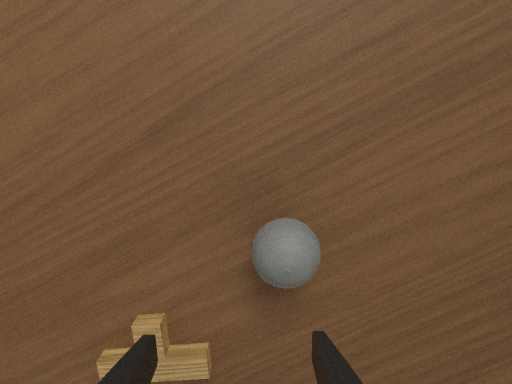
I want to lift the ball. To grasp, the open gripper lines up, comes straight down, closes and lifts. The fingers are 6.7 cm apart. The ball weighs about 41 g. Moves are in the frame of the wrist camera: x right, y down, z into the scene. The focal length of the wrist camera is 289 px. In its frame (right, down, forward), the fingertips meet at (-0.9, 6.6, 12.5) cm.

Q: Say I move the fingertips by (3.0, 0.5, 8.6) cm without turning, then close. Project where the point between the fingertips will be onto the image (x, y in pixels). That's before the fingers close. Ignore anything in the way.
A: (284, 290)

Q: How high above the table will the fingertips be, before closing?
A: 3.4 cm

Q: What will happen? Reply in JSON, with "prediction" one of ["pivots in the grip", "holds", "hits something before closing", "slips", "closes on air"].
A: {"prediction": "slips"}
